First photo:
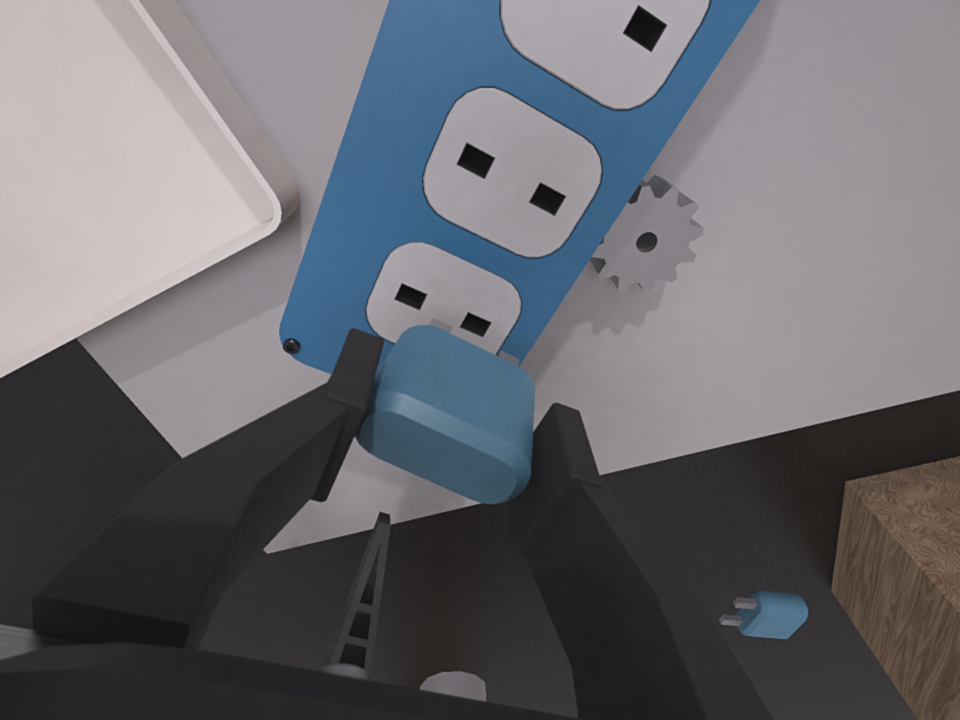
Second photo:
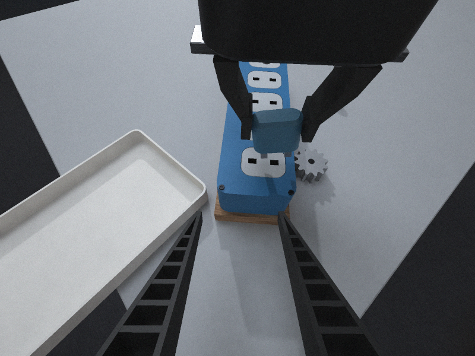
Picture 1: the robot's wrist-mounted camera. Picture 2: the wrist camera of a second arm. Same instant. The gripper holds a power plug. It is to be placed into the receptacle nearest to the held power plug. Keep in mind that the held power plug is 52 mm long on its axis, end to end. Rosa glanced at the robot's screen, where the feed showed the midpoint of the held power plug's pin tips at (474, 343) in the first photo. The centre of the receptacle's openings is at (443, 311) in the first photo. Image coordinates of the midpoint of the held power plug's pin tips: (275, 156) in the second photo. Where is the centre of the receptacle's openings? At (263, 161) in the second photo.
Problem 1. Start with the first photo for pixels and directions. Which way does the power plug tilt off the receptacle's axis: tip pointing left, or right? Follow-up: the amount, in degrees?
9° right

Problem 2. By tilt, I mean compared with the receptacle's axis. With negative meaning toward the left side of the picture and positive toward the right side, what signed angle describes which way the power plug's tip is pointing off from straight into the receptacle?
+9°

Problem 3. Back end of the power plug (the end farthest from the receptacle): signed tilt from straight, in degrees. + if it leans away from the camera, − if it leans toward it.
-4°

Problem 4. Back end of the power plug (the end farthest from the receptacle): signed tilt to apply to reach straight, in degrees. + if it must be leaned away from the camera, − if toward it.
4°

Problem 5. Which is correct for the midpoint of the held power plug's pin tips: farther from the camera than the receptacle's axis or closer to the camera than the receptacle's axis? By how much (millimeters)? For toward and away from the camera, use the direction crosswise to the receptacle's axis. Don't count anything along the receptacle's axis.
5 mm farther

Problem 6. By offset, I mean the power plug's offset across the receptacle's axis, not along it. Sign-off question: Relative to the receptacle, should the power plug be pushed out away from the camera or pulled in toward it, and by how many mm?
In toward the camera, 5 mm

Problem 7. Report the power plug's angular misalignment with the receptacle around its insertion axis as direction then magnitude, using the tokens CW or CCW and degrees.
CCW 2

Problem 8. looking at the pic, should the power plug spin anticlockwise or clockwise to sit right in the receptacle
clockwise
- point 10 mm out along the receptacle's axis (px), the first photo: (442, 327)
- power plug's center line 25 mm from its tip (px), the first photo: (460, 388)
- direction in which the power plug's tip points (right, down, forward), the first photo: [0.12, -0.47, 0.87]
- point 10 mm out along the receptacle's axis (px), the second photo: (264, 155)
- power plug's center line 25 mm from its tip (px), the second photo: (275, 139)
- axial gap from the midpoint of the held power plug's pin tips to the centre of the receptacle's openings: 11 mm
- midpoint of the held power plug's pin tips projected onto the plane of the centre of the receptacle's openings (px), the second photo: (273, 162)
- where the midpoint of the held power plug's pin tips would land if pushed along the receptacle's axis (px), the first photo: (473, 325)

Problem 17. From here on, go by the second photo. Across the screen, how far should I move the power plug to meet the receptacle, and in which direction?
10 mm to the left

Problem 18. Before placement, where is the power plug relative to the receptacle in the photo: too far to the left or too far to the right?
It's too far to the right.
